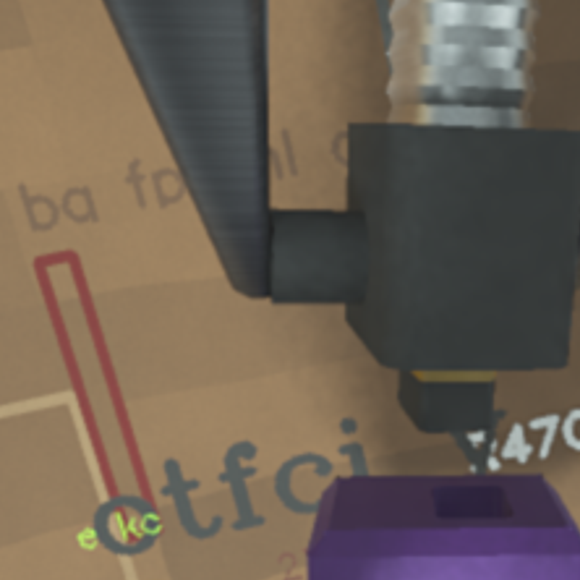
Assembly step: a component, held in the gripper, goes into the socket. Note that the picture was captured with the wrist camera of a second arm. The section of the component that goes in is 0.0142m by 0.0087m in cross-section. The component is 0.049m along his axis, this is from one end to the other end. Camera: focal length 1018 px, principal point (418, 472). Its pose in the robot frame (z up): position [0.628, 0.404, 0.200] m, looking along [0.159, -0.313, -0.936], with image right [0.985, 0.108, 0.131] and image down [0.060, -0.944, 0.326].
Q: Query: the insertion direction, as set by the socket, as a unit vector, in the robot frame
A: [0.10, -0.99, 0.09]
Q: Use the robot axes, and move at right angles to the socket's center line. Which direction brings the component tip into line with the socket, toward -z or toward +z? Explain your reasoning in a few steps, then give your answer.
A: Move to the right ≈ 3.5 mm, along [0.98, 0.12, 0.17]
Move further from the camera ≈ 3.8 mm, along [0.18, -0.07, -0.98]
z: 3.5 × 0.17 + 3.8 × -0.98 = -3.1 mm
=> -z
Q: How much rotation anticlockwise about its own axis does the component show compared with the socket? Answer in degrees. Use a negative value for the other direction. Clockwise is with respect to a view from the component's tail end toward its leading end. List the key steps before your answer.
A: Across its leading end, its midline runs from (408, 417) to (476, 416)
Matched to the socket, that would run from (407, 415) to (477, 417)
So it's rolled about 11° anticlockwise
=> 11
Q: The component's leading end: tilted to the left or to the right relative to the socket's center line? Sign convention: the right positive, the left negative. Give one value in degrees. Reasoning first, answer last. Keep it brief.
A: Leading end at (442, 416)
30 mm back along its center line: (455, 150)
If it were straight, that would be at (442, 151)
The difference has a component of 12.9 px to the right
At about 9.1 px/mm, that's 12.9 / 9.1 = 1.4 mm
Its tail end leans asin(1.4 / 30) = 3° that way, so its leading end points to the left
=> -3
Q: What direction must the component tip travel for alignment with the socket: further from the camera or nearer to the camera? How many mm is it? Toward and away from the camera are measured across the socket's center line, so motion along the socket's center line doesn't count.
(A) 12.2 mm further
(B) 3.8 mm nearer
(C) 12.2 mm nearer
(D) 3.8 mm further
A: D
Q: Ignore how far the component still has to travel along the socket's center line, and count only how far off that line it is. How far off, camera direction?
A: 3.8 mm too close to the camera.
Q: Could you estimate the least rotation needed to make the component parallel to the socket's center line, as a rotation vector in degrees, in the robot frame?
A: [-5, 0, 2]
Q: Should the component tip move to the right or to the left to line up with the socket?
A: Right
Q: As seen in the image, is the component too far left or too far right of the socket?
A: Too far left
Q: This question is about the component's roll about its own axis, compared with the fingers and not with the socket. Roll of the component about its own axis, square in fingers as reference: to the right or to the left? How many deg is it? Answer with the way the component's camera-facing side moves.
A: Right, 1°
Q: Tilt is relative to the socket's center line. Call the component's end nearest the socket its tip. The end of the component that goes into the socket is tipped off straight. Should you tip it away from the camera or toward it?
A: toward
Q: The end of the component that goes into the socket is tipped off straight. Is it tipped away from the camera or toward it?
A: away
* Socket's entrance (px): (471, 501)
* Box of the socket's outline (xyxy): [431, 485, 515, 519]
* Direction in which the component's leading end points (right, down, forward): [-0.04, 0.95, 0.32]
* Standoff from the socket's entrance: 11.5 mm
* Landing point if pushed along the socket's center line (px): (442, 509)
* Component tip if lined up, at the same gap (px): (471, 410)
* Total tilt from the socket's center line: 5°
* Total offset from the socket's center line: 5.2 mm
